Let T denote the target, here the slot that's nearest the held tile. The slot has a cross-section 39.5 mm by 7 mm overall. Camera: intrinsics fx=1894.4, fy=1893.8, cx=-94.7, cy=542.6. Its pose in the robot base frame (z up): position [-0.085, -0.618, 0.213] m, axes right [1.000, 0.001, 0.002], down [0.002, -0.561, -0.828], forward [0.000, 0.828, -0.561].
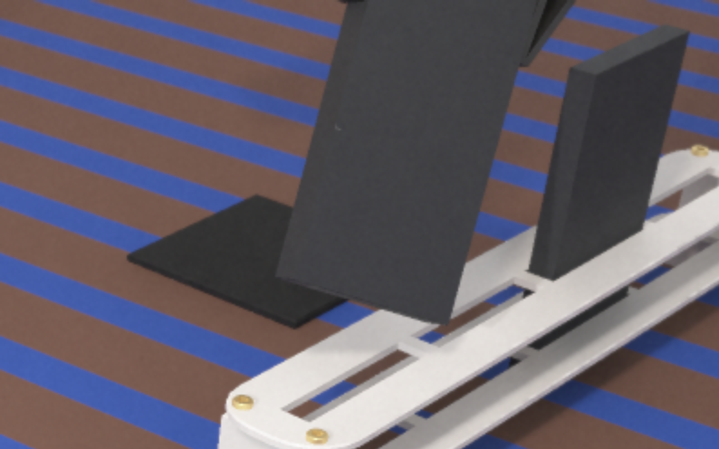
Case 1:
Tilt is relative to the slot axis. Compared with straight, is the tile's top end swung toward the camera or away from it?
The top end is swung away from the camera.

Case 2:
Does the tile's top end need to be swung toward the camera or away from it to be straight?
The top end needs to be swung toward the camera.

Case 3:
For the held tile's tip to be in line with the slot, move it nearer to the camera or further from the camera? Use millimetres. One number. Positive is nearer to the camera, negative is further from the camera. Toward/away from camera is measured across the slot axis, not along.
1

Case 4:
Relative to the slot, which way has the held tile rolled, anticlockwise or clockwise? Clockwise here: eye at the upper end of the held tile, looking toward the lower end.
clockwise

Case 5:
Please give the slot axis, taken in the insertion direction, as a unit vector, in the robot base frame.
[0.00, 0.00, -1.00]

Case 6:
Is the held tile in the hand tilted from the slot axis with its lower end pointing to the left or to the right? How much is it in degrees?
left, 6°

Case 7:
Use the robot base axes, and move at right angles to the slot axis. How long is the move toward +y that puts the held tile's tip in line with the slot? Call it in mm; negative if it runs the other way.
-1

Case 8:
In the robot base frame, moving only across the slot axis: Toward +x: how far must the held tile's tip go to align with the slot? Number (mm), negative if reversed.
1

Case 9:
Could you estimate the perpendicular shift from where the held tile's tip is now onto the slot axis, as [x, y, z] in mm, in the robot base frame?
[0.7, -0.8, 0.0]

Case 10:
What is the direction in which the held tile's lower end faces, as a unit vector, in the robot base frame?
[-0.24, -0.46, -0.86]
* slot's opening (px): (356, 380)
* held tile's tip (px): (363, 302)
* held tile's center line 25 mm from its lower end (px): (397, 172)
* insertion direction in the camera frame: [0.00, 0.83, 0.56]
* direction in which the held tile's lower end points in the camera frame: [-0.24, 0.97, 0.10]
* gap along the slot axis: 17 mm
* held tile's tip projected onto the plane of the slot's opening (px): (351, 378)
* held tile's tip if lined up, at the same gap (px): (367, 304)
